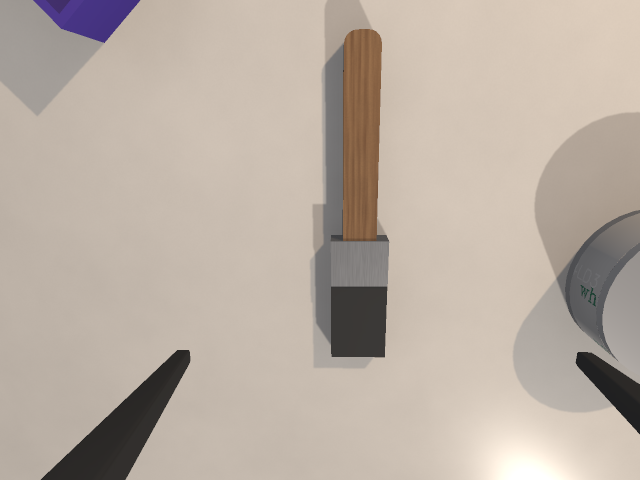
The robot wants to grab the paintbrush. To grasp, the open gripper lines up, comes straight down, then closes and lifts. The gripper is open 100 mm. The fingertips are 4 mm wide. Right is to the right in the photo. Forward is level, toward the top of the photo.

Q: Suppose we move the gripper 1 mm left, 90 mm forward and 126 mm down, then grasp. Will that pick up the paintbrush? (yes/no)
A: yes

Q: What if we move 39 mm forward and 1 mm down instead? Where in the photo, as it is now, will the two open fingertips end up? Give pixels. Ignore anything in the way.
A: (177, 208) and (602, 206)
